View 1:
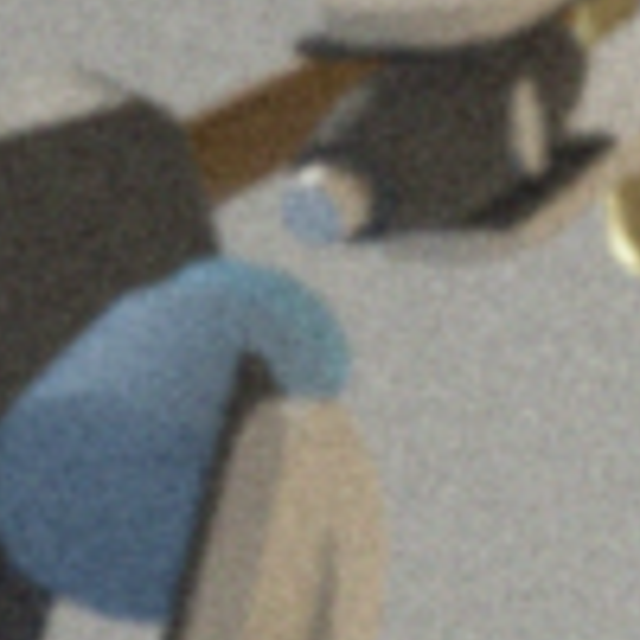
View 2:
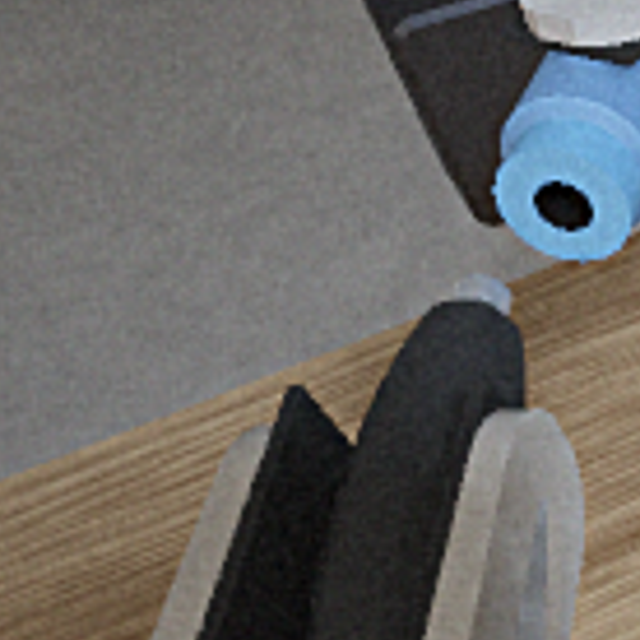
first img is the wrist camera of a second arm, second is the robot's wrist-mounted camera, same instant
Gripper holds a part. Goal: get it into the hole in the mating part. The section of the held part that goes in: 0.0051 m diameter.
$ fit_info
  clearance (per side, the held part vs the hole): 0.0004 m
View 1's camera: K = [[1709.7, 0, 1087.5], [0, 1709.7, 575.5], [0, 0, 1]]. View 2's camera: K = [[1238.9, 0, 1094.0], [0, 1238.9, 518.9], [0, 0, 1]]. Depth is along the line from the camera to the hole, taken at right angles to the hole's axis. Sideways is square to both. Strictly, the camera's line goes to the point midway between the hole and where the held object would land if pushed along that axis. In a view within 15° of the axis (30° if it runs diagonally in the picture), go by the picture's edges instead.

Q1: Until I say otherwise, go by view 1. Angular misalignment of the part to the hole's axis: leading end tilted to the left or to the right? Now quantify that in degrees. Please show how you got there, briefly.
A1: Leading end at [311, 215]
30 mm back along its center line: [480, 104]
If it were straight, that would be at [416, 88]
The difference has a component of 60.7 px to the right
At about 12.39 px/mm, that's 60.7 / 12.39 = 4.9 mm
Its tail end leans asin(4.9 / 30) = 9° that way, so its leading end points to the left
=> Left, 9 deg
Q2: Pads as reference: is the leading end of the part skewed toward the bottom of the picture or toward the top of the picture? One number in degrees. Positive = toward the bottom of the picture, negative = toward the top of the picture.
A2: 0
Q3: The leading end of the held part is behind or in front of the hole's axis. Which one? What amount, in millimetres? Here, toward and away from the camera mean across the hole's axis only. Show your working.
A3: Leading end at [311, 215], hole at [253, 347]
Gap along the axis ≈ 12.0 mm
Pushed straight in, it lands at [256, 281]
Its miss has a component of 56.0 px toward the viewer
Scale that way ≈ 12.35 px/mm
Offset = 56.0 / 12.35 = 4.5 mm
=> In front, 4.5 mm
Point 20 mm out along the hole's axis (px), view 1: [338, 236]
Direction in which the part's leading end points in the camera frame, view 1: [-0.12, 0.51, -0.85]
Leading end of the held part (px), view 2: [483, 291]
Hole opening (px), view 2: [563, 206]
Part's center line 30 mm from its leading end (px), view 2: [414, 562]
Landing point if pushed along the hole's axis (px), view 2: [520, 220]
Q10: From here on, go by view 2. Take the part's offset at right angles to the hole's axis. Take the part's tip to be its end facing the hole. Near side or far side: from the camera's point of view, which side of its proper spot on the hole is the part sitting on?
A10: Far side
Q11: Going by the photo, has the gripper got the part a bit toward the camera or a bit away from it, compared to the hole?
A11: A bit away from the camera, 4.2 mm.
